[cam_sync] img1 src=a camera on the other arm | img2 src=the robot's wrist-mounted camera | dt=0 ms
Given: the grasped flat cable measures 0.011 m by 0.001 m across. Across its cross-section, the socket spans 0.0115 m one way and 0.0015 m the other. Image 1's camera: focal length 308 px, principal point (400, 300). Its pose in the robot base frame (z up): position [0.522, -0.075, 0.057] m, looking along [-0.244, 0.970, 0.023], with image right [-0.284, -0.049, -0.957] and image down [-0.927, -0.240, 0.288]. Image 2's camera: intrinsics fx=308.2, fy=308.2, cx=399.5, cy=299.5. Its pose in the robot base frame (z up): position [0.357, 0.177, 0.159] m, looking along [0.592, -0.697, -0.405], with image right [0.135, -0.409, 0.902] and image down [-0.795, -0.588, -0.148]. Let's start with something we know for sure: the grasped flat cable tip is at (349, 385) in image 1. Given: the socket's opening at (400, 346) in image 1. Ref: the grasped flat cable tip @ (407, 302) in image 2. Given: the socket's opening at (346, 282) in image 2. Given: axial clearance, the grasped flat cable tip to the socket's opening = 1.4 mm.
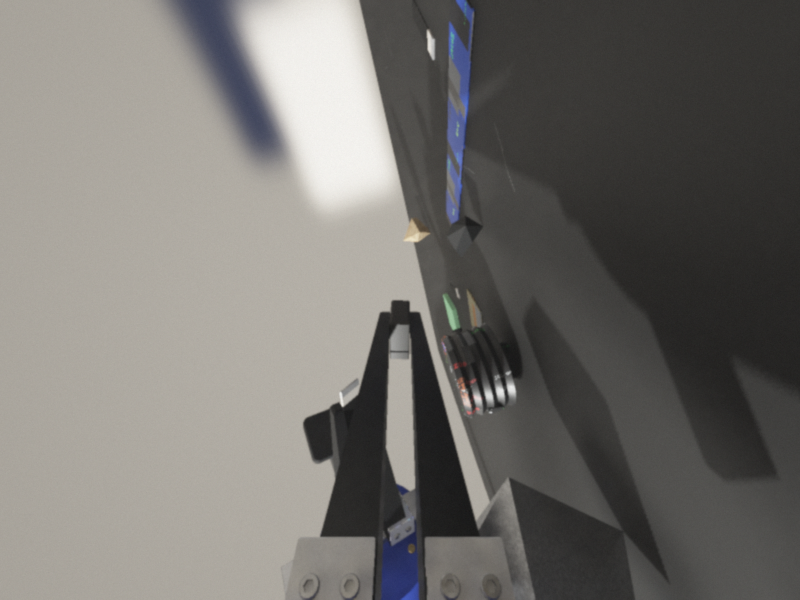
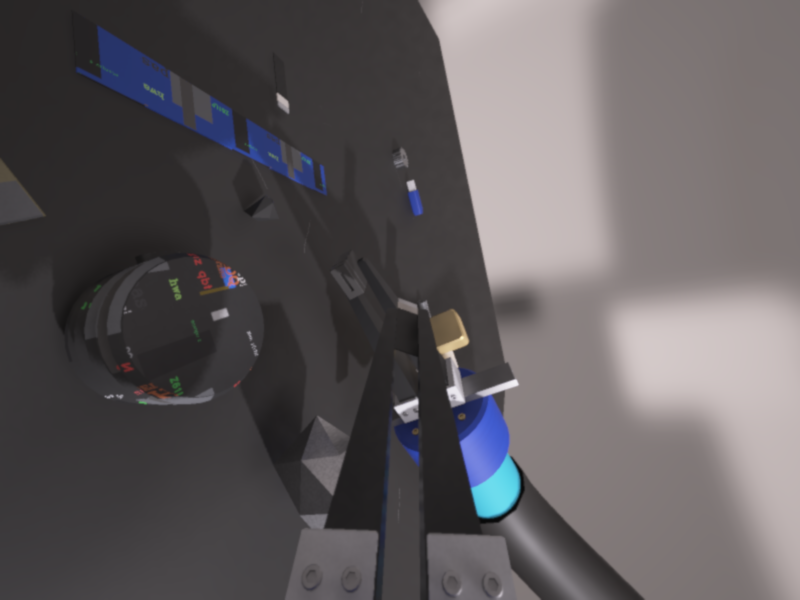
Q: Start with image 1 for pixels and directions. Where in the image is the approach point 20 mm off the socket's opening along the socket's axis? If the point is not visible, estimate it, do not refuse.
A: (400, 372)

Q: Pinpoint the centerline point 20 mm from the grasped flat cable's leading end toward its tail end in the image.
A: (352, 411)

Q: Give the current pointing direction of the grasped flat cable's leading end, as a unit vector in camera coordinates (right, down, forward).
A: [0.01, -0.82, -0.57]

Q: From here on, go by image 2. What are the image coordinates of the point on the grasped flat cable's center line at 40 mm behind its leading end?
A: (406, 346)

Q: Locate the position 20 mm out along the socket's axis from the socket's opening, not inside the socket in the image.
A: (338, 299)

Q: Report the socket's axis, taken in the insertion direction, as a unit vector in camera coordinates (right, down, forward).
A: [0.04, -0.47, 0.88]

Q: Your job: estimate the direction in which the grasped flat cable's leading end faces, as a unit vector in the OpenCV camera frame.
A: [0.03, -0.47, 0.88]

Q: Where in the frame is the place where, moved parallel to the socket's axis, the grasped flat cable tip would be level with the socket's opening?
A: (407, 301)

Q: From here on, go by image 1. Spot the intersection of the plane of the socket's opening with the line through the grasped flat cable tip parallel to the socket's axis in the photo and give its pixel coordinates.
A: (349, 383)

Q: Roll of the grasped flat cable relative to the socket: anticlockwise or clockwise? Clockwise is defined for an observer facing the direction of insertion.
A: Anticlockwise

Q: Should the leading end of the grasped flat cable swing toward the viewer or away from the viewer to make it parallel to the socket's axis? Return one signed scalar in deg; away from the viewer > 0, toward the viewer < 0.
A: 0

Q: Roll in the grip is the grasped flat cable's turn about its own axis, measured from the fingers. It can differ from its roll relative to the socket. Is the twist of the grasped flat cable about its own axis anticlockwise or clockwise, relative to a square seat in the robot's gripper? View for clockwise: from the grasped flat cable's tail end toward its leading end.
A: Clockwise

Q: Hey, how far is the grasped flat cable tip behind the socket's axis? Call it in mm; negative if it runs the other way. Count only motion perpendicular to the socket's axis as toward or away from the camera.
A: -22

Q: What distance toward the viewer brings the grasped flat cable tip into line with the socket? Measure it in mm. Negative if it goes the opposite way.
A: -22

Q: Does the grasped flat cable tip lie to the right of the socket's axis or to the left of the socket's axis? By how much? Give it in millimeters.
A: Left, 26 mm

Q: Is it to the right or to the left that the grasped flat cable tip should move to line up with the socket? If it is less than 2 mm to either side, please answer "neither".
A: Right
